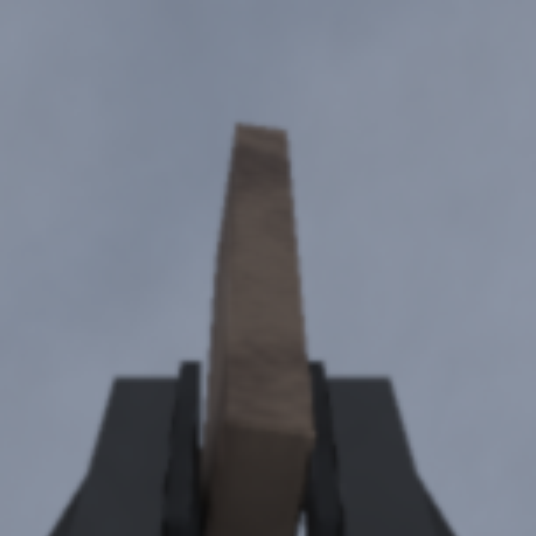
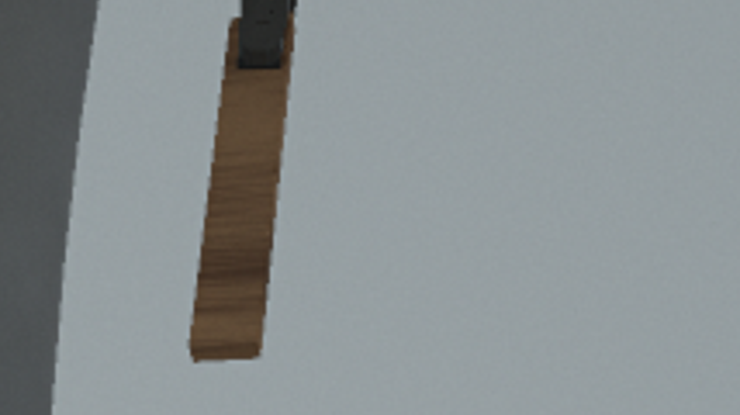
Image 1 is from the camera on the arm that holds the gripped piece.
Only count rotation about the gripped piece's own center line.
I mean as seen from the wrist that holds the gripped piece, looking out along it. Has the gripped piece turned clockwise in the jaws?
Yes
